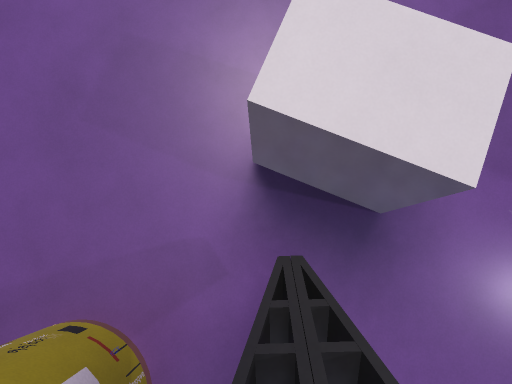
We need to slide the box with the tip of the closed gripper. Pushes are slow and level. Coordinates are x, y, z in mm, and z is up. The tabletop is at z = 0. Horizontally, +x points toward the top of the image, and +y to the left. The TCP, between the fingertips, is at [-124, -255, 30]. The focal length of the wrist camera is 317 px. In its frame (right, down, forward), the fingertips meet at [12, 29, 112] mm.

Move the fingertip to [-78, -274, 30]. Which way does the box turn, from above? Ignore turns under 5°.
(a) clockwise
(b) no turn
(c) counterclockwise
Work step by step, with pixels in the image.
The push goes from [289, 274] to [337, 149].
In the image, it goes mostly up.
The center of mass is at [351, 119].
The push's line passes through the center of mass.
Pushing up, through the center of mass, slides it with almost no turn.
Answer: b

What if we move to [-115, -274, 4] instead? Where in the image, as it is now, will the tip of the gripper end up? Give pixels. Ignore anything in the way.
[326, 247]

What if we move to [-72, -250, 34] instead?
[274, 131]
